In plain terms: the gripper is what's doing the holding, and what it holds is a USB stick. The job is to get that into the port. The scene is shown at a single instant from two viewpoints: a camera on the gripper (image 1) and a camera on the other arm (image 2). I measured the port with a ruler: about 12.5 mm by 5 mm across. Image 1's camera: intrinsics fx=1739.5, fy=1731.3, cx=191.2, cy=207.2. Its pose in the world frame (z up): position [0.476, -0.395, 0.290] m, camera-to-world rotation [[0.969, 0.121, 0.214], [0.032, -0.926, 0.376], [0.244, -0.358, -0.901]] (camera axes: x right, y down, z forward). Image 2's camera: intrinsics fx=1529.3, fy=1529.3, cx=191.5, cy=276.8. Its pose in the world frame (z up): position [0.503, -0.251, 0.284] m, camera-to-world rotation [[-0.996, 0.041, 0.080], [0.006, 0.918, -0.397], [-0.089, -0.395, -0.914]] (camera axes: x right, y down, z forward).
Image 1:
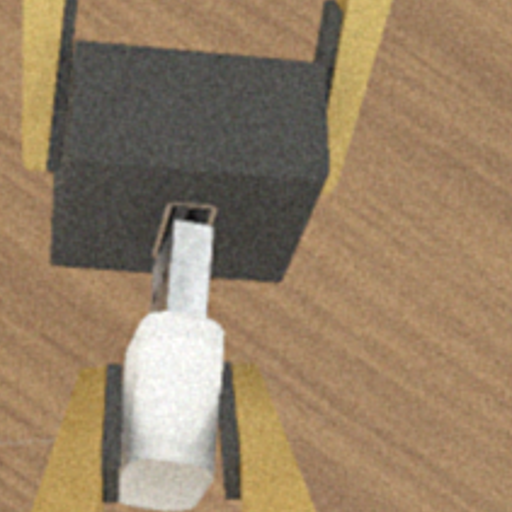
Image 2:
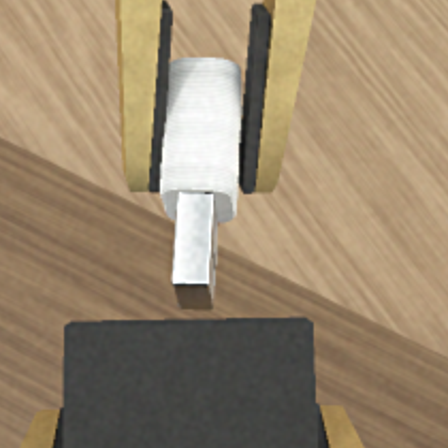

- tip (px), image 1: [182, 246]
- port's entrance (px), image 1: [184, 232]
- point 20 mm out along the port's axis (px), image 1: [184, 385]
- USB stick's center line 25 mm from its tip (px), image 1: [165, 448]
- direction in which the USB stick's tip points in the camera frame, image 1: [0.07, -0.86, 0.50]
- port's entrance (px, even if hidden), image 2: [186, 343]
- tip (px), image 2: [193, 298]
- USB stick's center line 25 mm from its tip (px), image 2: [204, 111]
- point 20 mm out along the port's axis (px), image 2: [184, 192]
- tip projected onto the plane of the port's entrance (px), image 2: [193, 335]
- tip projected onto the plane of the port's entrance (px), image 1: [182, 211]
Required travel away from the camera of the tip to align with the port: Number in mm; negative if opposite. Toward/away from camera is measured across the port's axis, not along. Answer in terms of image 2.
4.8
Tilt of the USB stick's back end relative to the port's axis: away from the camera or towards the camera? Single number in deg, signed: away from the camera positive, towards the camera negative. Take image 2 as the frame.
1
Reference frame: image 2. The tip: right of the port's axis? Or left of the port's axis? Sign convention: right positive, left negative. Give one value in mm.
0.9
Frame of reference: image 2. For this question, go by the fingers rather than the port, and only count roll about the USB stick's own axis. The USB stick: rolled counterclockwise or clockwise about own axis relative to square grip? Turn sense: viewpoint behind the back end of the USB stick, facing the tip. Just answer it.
clockwise
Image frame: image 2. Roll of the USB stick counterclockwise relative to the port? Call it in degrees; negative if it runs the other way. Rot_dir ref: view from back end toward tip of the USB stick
-4
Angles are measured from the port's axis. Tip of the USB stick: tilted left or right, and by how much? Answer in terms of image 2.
Left by 4°
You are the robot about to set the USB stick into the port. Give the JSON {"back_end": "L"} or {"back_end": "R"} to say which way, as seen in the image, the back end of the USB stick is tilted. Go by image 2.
{"back_end": "R"}
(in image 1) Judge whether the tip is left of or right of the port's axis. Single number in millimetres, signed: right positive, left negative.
-0.2
